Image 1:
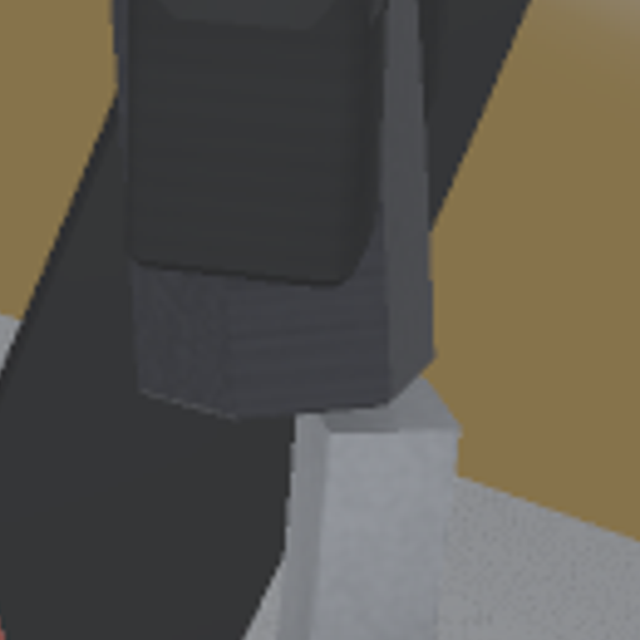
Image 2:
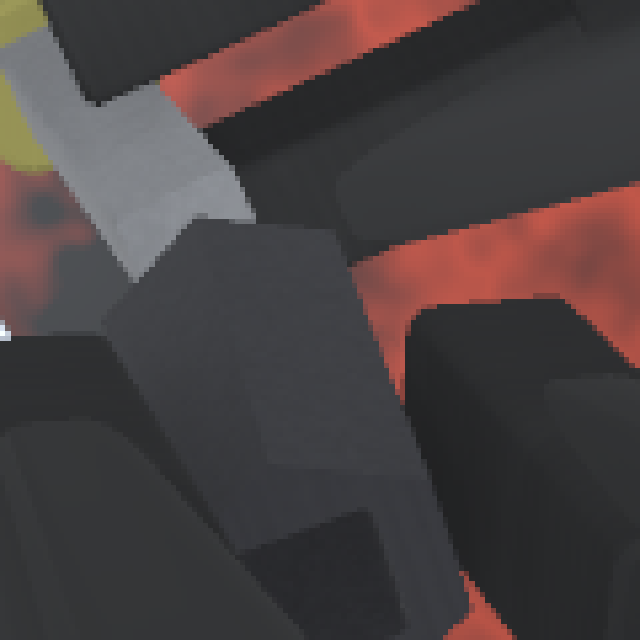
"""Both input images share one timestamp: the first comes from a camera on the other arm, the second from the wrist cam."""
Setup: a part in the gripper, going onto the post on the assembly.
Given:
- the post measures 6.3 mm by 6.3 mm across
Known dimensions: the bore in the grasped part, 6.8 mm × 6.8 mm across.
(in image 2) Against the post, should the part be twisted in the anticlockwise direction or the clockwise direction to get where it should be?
anticlockwise

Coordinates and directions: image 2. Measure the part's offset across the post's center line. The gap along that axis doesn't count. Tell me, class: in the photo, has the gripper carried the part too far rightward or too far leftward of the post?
It has carried it too far rightward.

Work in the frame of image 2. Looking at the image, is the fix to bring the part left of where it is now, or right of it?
The fix is to bring it left.

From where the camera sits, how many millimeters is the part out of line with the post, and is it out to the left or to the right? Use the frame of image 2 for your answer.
2.1 mm, to the right

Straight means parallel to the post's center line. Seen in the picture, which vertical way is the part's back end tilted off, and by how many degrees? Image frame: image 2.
Down, 8°

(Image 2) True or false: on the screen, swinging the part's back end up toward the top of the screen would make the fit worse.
False

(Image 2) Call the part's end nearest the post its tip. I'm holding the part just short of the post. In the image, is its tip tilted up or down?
Up

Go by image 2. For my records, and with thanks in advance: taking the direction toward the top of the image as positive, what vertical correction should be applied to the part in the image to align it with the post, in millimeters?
+3.9 mm

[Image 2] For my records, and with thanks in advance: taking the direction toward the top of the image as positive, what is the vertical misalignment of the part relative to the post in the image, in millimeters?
-3.9 mm

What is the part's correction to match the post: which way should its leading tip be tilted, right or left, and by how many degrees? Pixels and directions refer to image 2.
Left, 5 degrees

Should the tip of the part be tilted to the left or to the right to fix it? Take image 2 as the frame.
The tip should be tilted to the left.
